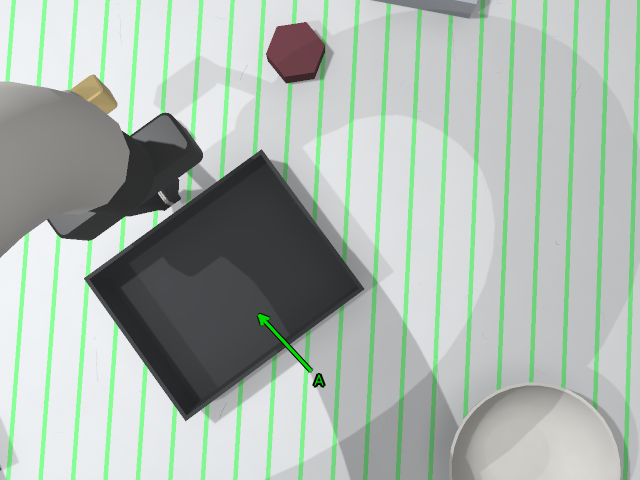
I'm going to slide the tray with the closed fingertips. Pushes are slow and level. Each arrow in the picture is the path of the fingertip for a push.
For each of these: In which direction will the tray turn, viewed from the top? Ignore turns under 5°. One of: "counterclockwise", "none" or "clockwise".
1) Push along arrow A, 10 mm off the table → none
